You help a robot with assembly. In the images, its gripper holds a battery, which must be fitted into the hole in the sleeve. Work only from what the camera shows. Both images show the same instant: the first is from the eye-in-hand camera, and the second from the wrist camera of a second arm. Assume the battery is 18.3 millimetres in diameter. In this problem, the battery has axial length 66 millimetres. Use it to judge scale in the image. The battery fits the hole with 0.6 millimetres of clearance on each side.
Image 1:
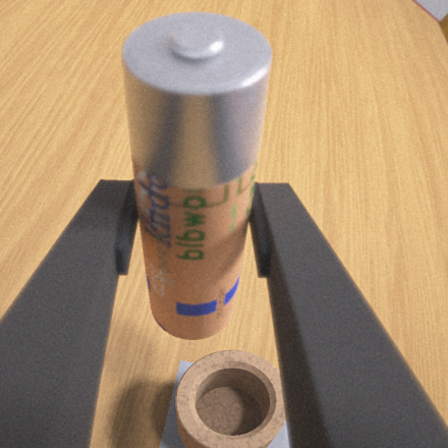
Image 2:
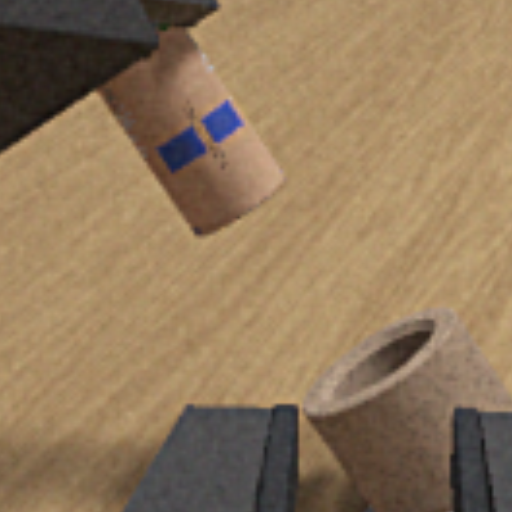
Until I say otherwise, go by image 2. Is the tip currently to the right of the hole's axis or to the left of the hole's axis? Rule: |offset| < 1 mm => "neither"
Left
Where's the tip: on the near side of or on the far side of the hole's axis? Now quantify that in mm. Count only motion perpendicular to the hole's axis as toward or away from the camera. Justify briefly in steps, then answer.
Image 2: tip at (242, 208), hole at (377, 359)
Image 1: tip at (192, 303), hole at (233, 399)
Let g be the gap along the axis, d the offset away from image 2's camera, and s the offset to the right in image 2
s ≈ -4.5 mm
In image 2 it looks 34.1 mm out along the axis: 0.96 g + 0.28 d = 34.1
In image 1 it looks 18.3 mm out along the axis: 0.29 g + 0.73 d + 0.62 s = 18.3
Solving: g = 30.6 mm, d = 16.7 mm
Answer: Far side, 16.7 mm
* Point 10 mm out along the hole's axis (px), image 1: (236, 388)
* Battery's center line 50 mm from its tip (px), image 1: (195, 136)
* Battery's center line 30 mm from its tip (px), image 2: (143, 62)
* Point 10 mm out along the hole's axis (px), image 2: (343, 310)
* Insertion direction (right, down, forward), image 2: [0.54, 0.83, 0.18]
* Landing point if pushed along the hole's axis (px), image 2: (340, 352)
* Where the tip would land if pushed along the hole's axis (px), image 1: (191, 354)
